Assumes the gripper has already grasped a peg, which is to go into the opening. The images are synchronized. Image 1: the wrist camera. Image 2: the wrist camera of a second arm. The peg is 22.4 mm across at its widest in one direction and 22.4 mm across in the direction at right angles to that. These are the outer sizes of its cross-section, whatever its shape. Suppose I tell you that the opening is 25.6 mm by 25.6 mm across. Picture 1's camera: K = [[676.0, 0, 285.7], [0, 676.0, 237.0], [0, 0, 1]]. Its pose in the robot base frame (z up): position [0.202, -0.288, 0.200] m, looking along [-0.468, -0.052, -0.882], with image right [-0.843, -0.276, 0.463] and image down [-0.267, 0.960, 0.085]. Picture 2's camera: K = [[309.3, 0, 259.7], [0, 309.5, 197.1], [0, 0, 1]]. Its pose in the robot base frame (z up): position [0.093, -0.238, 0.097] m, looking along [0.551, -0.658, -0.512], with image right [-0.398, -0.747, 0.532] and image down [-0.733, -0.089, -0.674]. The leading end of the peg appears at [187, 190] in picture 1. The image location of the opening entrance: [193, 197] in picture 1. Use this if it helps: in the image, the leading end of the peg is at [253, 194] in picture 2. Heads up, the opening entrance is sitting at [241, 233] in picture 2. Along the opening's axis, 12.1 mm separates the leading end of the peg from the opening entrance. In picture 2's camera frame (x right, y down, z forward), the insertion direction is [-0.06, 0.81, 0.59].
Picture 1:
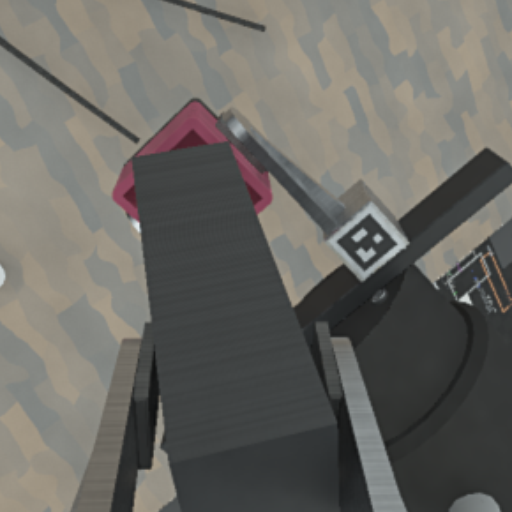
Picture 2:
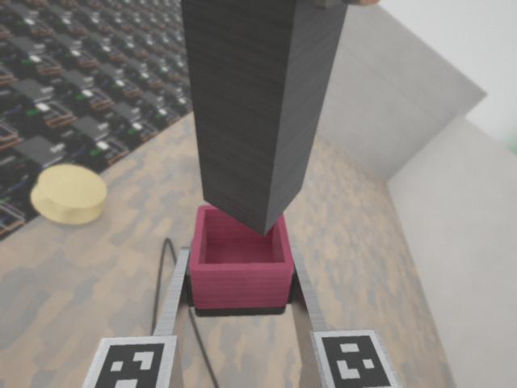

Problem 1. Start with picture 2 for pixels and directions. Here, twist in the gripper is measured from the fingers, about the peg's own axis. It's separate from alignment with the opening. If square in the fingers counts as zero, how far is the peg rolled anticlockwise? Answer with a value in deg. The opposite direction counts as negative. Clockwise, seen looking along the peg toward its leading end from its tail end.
7

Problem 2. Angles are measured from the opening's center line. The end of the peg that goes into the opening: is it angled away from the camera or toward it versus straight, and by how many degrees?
Away from the camera, 14°

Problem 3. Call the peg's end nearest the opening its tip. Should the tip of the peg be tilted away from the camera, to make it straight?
No

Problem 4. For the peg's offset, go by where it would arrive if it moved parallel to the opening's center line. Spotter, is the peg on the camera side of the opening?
No
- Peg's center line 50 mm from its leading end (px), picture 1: [221, 330]
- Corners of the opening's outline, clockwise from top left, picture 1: [122, 195], [192, 128], [263, 198], [193, 259]
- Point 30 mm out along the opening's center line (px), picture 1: [188, 245]
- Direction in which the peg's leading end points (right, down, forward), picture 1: [-0.24, -0.56, 0.79]
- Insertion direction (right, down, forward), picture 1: [-0.09, -0.41, 0.91]
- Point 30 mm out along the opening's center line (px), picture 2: [243, 151]
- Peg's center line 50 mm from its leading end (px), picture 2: [266, 27]
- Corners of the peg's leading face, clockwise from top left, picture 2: [203, 200], [245, 160], [301, 189], [264, 236]
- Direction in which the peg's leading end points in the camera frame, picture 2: [-0.07, 0.64, 0.77]
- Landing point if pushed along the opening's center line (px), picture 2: [252, 223]
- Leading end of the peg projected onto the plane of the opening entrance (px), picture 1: [189, 174]
